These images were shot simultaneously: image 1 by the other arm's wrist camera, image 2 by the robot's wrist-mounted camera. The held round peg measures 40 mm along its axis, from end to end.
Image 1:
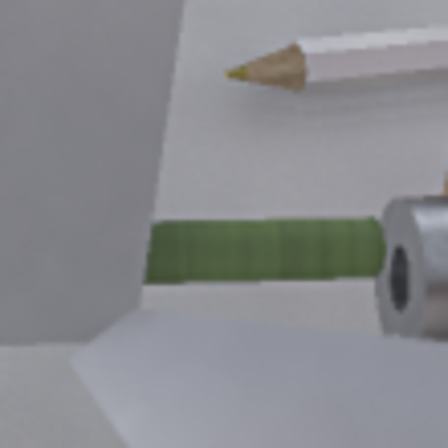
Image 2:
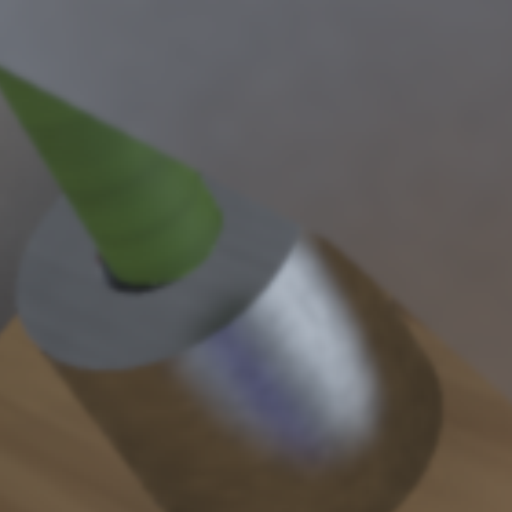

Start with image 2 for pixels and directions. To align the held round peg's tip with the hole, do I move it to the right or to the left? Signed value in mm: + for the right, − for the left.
-0.4
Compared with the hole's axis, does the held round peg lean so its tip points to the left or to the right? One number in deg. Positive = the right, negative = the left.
-4
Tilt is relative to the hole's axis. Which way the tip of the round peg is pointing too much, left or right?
It points too much to the left.
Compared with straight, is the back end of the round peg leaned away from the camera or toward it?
Away from the camera
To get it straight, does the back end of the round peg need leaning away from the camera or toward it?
Toward the camera
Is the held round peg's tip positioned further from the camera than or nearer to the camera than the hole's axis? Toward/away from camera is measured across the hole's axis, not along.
Nearer
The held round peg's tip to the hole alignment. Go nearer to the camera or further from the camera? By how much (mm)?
5.7 mm further
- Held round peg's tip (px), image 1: [381, 247]
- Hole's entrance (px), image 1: [399, 278]
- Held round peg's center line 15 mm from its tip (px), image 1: [231, 251]
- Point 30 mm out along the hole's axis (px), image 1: [107, 288]
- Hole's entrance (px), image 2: [156, 240]
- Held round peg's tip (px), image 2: [172, 251]
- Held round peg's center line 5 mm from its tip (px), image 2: [125, 174]
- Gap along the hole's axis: 3.3 mm
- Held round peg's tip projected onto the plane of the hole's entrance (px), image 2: [205, 297]
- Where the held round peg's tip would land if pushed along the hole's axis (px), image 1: [413, 246]
